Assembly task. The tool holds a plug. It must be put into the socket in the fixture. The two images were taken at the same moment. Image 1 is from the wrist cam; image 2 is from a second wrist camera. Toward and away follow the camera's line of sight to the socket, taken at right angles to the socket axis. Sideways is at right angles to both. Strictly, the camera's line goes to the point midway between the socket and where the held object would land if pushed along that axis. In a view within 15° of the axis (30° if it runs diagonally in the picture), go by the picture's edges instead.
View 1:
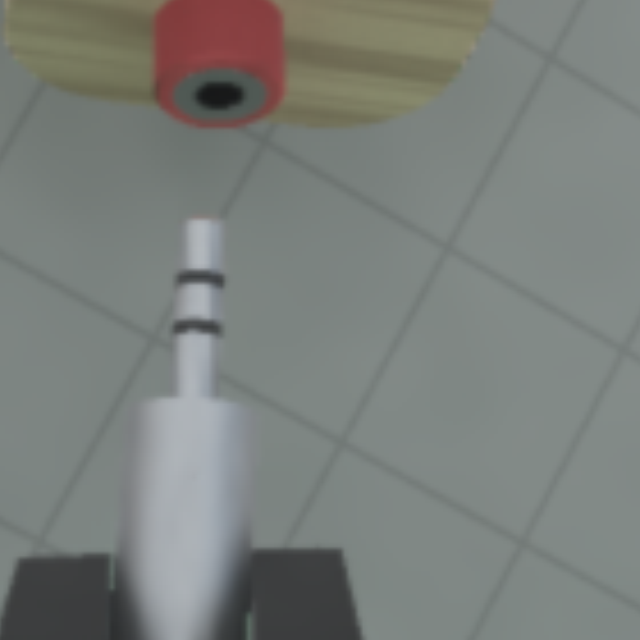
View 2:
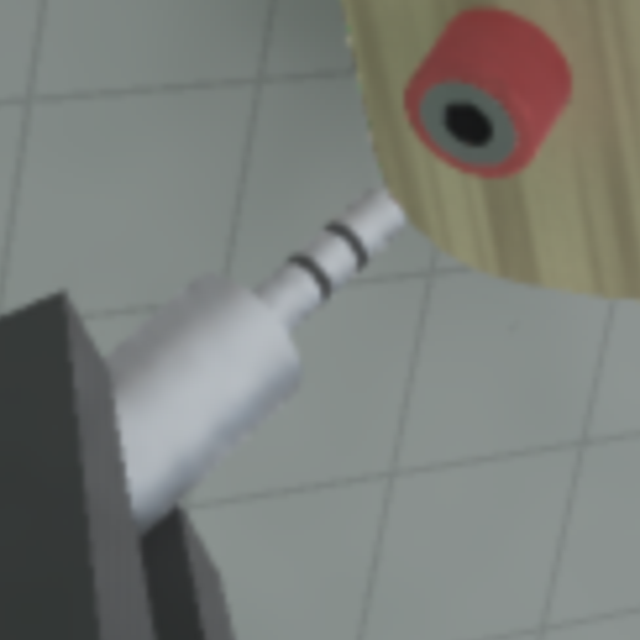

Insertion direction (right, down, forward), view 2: [0.43, -0.49, 0.76]
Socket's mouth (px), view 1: (219, 95)
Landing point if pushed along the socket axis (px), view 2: (454, 108)
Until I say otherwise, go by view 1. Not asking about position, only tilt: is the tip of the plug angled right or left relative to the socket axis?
Right
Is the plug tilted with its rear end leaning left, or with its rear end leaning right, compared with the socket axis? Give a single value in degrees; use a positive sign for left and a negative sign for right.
4
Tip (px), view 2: (388, 207)
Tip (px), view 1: (203, 220)
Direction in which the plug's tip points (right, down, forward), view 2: [0.64, -0.46, 0.61]
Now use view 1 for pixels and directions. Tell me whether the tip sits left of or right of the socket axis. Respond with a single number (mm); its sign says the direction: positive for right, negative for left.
-1.3
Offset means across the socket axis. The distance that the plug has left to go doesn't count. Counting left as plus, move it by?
-1.3 mm
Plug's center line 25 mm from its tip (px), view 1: (183, 574)
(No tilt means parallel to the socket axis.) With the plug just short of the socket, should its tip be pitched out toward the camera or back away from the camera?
Back away from the camera
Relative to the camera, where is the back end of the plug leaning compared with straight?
Away from the camera
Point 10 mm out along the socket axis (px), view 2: (405, 218)
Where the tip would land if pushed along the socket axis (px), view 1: (202, 99)
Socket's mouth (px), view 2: (467, 123)
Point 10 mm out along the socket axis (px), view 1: (221, 210)
